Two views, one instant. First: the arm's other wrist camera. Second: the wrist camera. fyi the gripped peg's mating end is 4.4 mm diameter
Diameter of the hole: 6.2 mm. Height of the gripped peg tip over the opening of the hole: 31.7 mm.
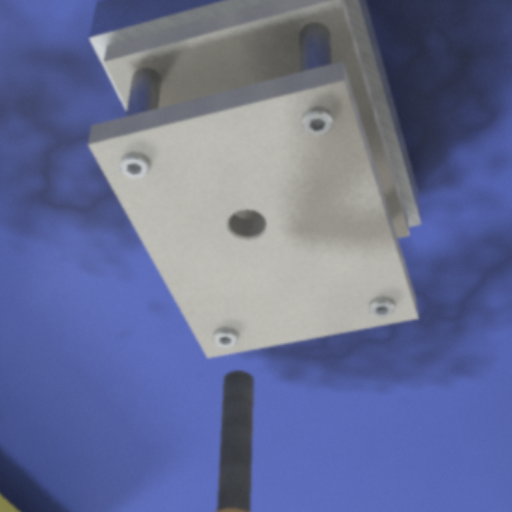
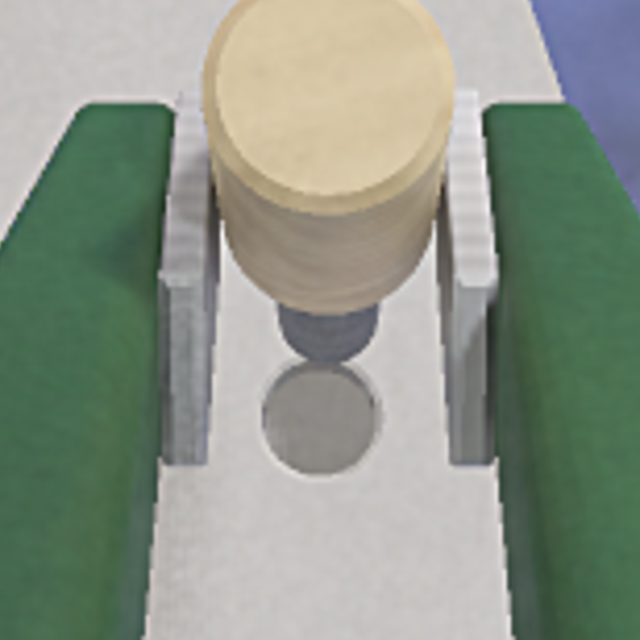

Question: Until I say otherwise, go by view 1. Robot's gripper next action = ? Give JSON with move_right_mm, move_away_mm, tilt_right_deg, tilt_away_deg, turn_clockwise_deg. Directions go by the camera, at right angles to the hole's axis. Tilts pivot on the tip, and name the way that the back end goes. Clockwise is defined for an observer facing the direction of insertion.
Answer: {"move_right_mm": 0.5, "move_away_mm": -0.3, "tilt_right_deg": 0, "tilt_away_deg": 0, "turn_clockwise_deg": 0}
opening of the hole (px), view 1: (247, 224)
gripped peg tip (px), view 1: (238, 378)
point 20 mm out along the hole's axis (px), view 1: (244, 316)
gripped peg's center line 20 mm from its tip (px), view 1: (234, 497)
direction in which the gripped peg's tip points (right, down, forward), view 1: [0.03, -0.76, 0.65]
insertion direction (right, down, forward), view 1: [0.03, -0.76, 0.65]
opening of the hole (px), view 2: (319, 416)
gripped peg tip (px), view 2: (328, 314)
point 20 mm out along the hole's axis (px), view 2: (317, 361)
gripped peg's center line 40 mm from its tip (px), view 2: (328, 109)
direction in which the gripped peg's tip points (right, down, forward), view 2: [0.00, 0.31, 0.95]
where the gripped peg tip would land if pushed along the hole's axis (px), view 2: (328, 410)
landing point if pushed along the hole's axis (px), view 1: (244, 226)
